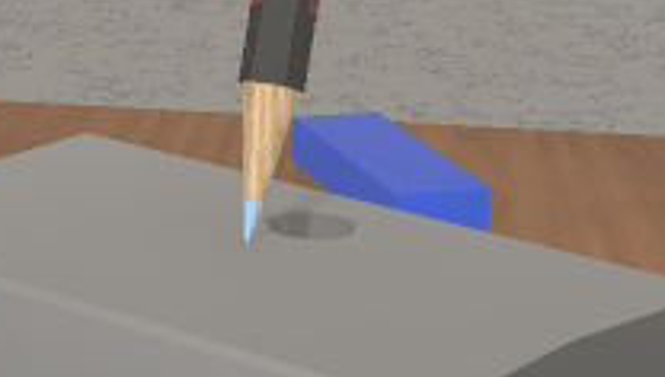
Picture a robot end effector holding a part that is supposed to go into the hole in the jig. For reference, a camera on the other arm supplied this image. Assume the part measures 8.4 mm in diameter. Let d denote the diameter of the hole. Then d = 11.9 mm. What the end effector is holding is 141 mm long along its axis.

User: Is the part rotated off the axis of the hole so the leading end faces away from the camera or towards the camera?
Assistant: towards
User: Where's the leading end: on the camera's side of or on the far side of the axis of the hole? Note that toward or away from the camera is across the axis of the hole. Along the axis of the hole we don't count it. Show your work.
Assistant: Leading end at (246, 240), hole at (311, 223)
Gap along the axis ≈ 0.3 mm
Pushed straight in, it lands at (246, 242)
Its miss has a component of 21.8 px towards the camera
Scale that way ≈ 2.58 px/mm
Offset = 21.8 / 2.58 = 8.4 mm
So: camera's side
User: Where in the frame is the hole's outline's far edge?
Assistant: (311, 208)
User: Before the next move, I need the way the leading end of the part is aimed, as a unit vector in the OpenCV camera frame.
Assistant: [-0.16, 0.99, 0.04]
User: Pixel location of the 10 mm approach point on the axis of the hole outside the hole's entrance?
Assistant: (314, 148)
